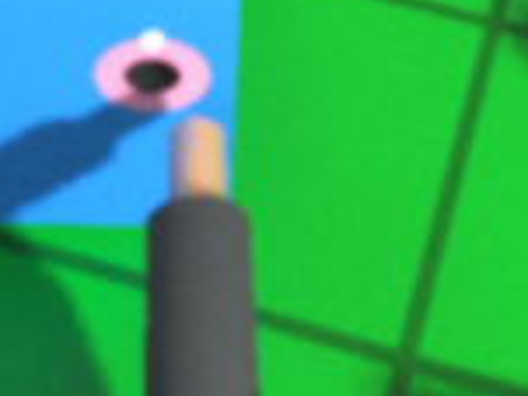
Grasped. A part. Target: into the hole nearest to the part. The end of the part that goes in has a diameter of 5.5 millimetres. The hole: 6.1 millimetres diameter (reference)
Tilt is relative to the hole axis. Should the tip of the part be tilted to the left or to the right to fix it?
The tip should be tilted to the right.
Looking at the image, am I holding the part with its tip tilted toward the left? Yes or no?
Yes
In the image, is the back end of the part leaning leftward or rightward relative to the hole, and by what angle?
Rightward, 2°
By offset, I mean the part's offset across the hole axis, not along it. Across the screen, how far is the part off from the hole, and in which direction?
4 mm to the right
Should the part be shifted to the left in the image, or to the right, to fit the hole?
It should be shifted to the left.
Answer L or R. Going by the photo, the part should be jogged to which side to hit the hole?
L
